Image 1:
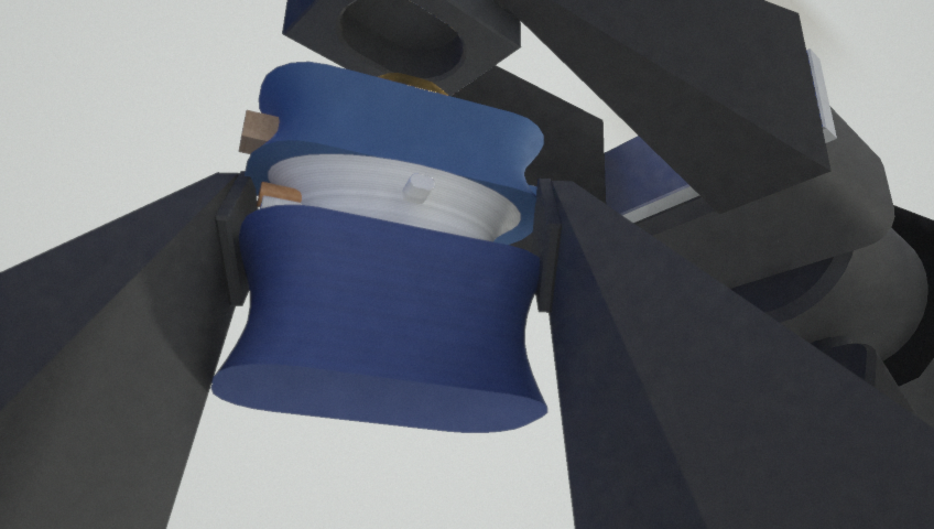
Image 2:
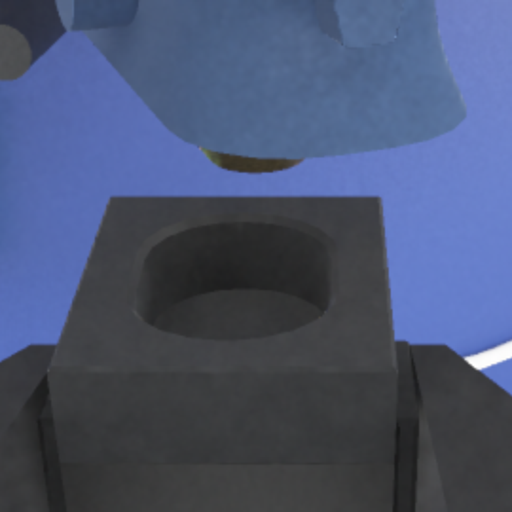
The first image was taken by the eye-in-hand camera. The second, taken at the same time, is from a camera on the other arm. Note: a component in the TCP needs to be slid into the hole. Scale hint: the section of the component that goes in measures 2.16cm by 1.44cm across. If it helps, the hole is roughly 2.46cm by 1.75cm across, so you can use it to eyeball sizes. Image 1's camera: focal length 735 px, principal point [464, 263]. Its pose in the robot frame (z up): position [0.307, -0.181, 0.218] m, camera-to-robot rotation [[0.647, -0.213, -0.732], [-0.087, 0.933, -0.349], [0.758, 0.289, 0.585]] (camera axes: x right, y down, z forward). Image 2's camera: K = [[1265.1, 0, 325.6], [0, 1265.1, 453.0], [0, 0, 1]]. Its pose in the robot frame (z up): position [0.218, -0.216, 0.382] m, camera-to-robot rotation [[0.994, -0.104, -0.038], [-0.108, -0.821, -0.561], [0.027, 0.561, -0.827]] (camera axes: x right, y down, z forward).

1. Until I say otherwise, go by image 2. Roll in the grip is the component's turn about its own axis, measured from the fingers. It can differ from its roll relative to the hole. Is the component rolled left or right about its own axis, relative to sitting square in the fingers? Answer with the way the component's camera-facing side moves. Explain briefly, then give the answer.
Across its leading end, its midline runs from [204, 154] to [294, 142]
Square in the fingers, that would run from [211, 159] to [286, 137]
So it's rolled about 19° left
=> Left

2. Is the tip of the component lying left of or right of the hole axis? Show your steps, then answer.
Leading end at [249, 148], hole at [235, 270]
Gap along the axis ≈ 11.8 mm
Pushed straight in, it lands at [254, 273]
Its miss has a component of 19.0 px right
Scale that way ≈ 11.04 px/mm
Offset = 19.0 / 11.04 = 1.7 mm
=> Right

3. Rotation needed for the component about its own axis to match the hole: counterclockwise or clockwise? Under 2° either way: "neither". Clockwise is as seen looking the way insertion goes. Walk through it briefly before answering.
Across its leading end, its midline runs from [204, 154] to [294, 142]
Matched to the hole, that would run from [202, 148] to [297, 148]
So it's rolled about 22° counterclockwise
=> Clockwise

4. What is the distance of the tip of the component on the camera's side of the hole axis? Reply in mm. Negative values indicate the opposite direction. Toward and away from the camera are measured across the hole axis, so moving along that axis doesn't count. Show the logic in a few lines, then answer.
Image 2: leading end at [249, 148], hole at [235, 270]
Image 1: leading end at [407, 90], hole at [402, 42]
Let g be the gap along the axis, d the offset away from image 2's camera, and s the offset to the right in image 2
s ≈ 1.7 mm
In image 2 it looks 10.3 mm out along the axis: 0.9 g + 0.44 d = 10.3
In image 1 it looks 1.5 mm across the axis (right is positive): -0.86 d + 0.52 s = 1.5
Solving: g = 11.8 mm, d = -0.7 mm
=> 0.7

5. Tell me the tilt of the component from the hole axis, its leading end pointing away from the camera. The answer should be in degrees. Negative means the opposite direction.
-1

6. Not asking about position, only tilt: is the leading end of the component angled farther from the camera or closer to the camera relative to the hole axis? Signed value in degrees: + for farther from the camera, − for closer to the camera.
-1
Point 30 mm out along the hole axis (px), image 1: [393, 179]
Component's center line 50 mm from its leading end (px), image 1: [387, 356]
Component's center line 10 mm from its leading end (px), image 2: [245, 28]
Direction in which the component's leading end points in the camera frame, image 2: [0.00, 0.84, 0.55]
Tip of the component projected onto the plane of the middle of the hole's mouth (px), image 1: [410, 39]

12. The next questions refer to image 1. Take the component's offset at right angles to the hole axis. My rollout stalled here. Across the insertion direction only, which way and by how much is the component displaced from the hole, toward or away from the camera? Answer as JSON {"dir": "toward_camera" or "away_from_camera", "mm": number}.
{"dir": "toward_camera", "mm": 1.1}

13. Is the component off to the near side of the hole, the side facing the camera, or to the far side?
near
